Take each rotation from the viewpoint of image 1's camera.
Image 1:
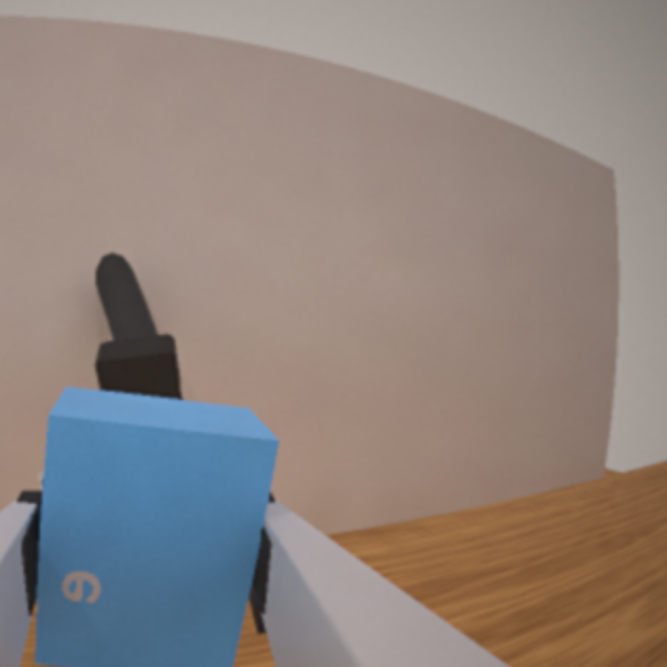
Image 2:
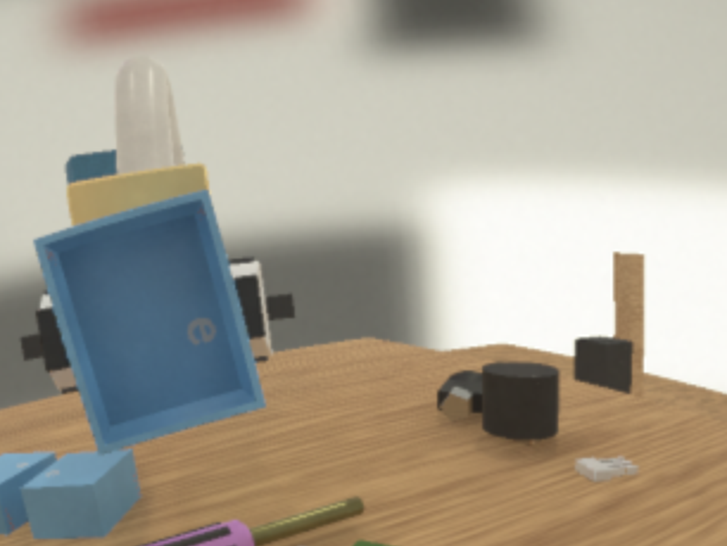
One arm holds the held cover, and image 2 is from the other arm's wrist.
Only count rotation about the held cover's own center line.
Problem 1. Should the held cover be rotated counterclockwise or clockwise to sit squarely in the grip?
Counterclockwise
